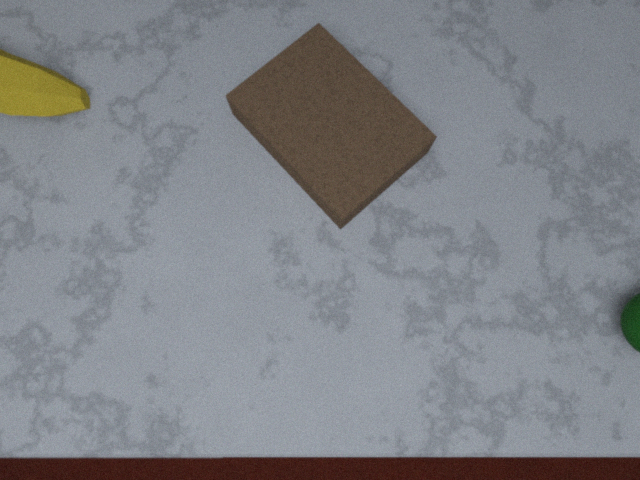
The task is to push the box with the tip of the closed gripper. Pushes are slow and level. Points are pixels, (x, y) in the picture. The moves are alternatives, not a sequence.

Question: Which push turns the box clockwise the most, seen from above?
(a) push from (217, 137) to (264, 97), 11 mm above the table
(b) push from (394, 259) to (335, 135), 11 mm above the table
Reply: (a)
